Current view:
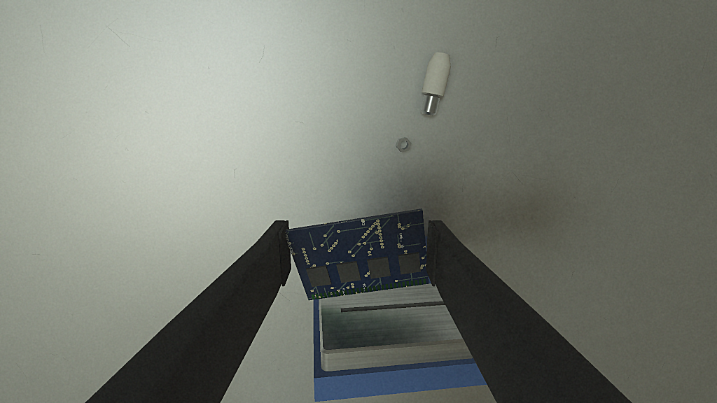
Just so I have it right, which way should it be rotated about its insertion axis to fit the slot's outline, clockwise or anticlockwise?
Anticlockwise
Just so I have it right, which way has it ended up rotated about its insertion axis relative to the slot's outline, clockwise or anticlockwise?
Clockwise
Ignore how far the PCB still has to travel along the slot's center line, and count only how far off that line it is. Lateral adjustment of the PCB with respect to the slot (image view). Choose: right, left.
Right
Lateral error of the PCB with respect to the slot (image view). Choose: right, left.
Left
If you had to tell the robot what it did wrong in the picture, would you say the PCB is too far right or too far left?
I'd say it's too far left.
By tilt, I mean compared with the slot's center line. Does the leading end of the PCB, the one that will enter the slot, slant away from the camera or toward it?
away
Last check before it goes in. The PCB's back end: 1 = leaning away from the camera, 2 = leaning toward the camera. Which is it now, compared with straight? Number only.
2
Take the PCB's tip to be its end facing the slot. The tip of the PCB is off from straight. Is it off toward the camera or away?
away
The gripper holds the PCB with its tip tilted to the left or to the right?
The tip is tilted to the right.
